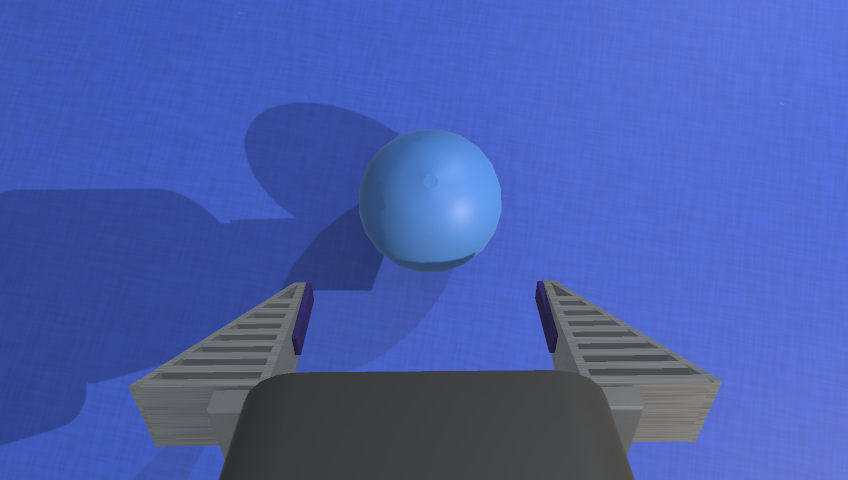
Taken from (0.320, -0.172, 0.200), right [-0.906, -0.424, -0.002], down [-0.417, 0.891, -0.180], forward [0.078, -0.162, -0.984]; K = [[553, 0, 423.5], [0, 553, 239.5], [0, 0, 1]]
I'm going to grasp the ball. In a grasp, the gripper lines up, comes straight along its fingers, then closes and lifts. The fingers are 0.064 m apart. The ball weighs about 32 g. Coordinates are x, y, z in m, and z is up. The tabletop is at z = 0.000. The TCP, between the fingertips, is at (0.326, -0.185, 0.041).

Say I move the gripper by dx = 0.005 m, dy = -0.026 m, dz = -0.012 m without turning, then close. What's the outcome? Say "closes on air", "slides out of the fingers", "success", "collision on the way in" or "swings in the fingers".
success

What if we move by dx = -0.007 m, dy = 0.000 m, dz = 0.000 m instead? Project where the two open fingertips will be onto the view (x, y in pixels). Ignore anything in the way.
(334, 301) and (557, 299)

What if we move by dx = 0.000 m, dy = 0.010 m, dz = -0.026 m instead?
(315, 324) and (509, 322)

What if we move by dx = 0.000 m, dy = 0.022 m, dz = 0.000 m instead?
(277, 361) and (505, 359)

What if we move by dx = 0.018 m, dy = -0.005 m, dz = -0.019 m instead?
(284, 259) and (480, 257)

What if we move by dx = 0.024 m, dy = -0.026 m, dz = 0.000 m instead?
(280, 176) and (494, 174)

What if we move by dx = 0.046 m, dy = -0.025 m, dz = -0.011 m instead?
(228, 162) and (427, 160)
